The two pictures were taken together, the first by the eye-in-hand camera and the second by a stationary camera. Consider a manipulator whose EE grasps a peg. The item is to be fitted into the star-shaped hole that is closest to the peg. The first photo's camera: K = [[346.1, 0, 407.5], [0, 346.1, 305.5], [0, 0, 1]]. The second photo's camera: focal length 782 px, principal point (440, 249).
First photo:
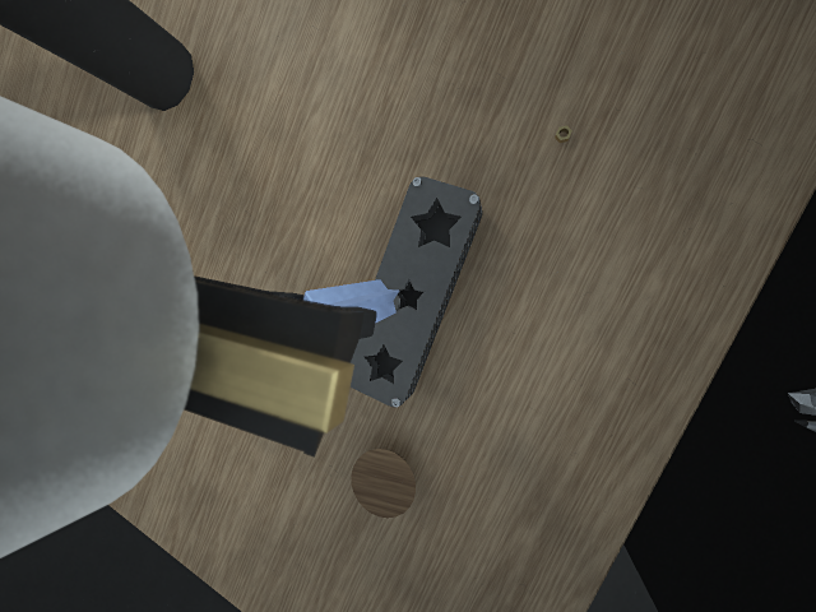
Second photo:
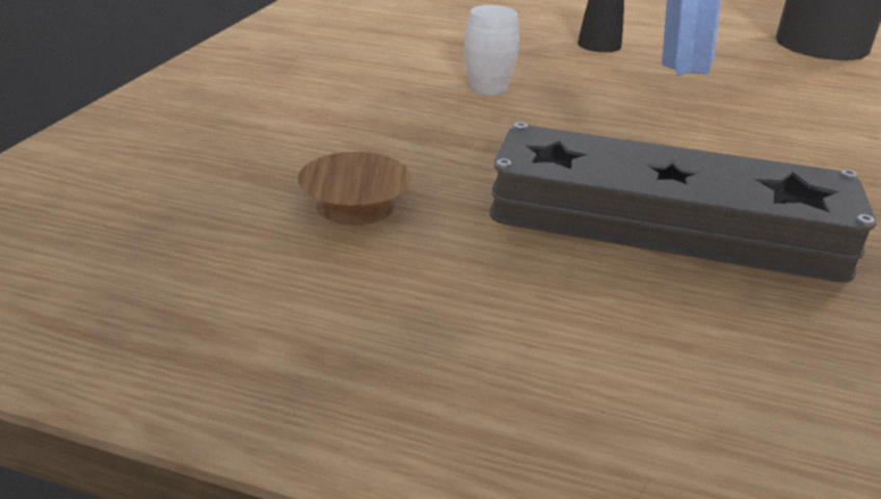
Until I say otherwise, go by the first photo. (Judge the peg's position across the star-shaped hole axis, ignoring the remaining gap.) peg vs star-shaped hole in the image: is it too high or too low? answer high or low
low

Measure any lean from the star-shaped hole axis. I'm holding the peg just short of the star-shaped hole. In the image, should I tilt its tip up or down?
Down

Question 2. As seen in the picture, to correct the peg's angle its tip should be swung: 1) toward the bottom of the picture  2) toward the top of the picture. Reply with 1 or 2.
1

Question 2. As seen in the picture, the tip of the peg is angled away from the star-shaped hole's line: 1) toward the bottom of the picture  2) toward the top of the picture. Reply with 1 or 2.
2

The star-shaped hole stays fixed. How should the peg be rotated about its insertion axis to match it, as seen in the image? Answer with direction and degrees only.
clockwise 9.9 degrees

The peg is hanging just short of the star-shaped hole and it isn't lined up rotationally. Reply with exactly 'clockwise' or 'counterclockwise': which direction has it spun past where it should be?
counterclockwise

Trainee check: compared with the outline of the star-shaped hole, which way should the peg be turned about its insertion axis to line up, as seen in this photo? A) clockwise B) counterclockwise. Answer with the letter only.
A

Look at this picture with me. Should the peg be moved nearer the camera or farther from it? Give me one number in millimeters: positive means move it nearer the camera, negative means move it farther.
+1.9 mm
